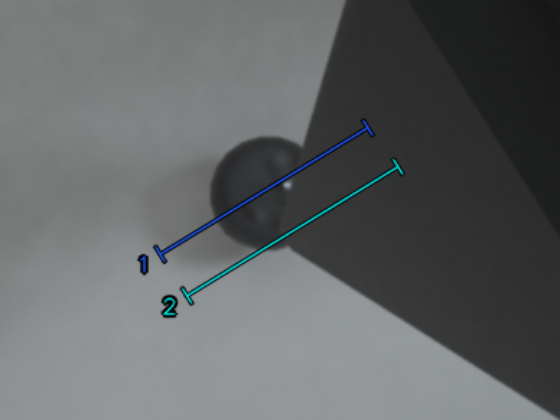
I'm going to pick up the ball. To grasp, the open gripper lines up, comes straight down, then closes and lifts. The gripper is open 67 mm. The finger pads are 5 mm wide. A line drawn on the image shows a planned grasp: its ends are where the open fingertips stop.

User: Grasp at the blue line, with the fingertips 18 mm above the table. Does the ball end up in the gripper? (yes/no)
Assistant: yes
